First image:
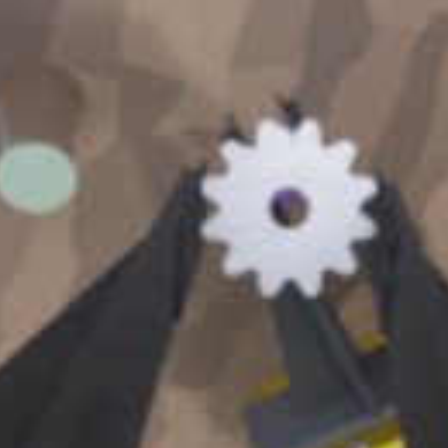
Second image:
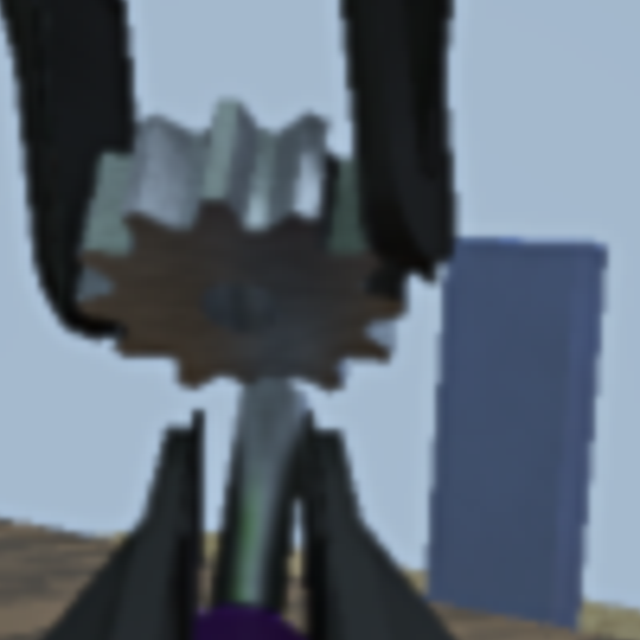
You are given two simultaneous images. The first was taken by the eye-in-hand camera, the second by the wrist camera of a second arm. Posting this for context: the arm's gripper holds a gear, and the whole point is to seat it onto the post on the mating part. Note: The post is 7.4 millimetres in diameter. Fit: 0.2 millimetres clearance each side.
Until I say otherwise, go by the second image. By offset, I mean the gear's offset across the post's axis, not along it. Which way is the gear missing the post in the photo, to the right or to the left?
It's missing it to the left.
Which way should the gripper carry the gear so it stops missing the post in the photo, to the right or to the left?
It should carry it to the right.
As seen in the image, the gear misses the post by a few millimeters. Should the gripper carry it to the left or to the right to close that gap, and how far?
To the right, 4 mm
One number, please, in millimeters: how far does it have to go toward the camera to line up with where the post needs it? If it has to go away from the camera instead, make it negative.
-13 mm
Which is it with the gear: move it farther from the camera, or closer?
Move it farther from the camera, 13 mm.
